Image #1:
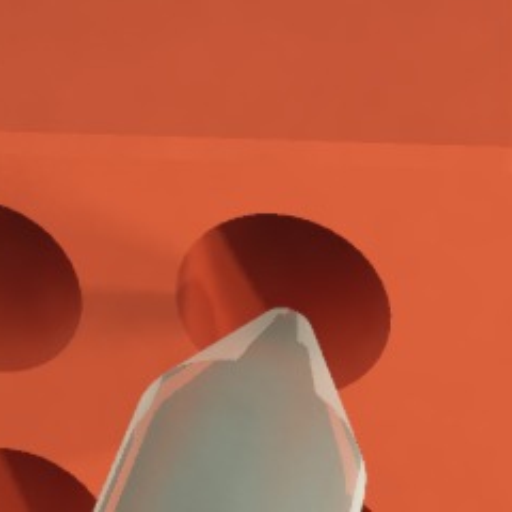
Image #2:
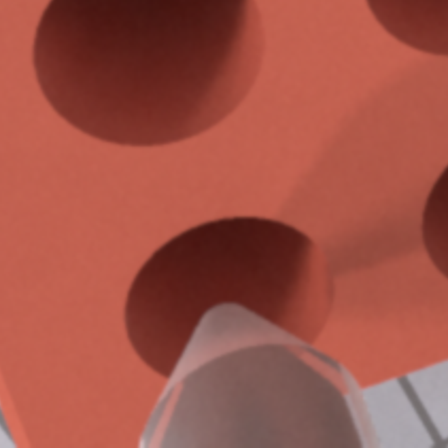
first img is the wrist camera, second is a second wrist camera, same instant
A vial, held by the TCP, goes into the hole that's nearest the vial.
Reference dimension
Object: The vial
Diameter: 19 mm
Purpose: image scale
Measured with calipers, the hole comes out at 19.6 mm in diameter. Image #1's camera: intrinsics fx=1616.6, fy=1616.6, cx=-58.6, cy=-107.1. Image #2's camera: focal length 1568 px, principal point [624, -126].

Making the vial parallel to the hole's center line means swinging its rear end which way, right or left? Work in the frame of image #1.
right

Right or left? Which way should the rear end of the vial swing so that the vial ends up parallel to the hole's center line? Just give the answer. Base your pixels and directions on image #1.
right

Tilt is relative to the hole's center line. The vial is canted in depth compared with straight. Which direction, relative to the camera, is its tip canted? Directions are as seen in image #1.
Toward the camera

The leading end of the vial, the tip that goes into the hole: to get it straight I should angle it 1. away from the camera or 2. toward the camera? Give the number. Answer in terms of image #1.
1
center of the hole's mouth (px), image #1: [280, 306]
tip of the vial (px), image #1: [286, 330]
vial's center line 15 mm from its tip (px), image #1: [251, 440]
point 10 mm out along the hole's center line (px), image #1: [265, 372]
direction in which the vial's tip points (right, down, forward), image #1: [0.37, -0.37, 0.85]
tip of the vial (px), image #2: [225, 325]
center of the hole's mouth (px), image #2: [231, 304]
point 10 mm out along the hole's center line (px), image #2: [242, 371]
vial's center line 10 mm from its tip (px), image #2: [242, 390]
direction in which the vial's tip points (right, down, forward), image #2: [-0.37, -0.32, 0.87]
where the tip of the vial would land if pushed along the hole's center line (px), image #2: [221, 304]
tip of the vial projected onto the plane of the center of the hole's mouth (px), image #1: [290, 309]

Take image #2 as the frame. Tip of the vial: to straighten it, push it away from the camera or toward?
Toward

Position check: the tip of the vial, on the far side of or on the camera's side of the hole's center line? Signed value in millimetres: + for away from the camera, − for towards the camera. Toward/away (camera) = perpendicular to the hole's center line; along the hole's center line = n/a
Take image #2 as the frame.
-0.2

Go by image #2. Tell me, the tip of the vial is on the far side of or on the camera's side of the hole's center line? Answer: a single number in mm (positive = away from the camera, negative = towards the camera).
-0.2
